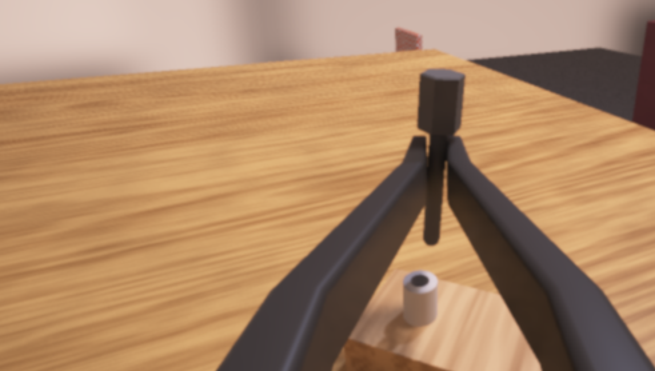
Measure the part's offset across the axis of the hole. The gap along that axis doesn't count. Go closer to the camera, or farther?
Closer.
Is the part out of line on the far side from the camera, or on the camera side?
On the far side from the camera, 4.7 mm.
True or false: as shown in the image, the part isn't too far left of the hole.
True
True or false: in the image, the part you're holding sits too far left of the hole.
False
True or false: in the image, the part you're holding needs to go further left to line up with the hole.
True
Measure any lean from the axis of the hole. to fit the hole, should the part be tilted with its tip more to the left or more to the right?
right
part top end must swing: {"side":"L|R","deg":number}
{"side":"L","deg":4}
